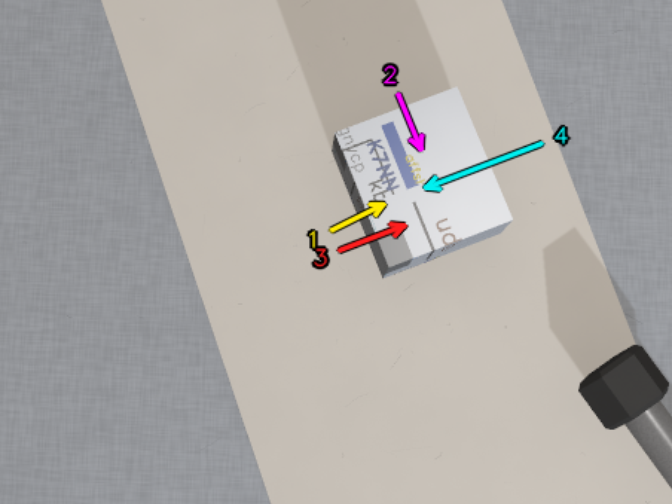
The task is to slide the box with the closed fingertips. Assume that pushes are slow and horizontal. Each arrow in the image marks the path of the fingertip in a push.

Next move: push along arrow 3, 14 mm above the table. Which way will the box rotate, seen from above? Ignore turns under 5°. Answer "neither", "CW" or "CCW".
CCW
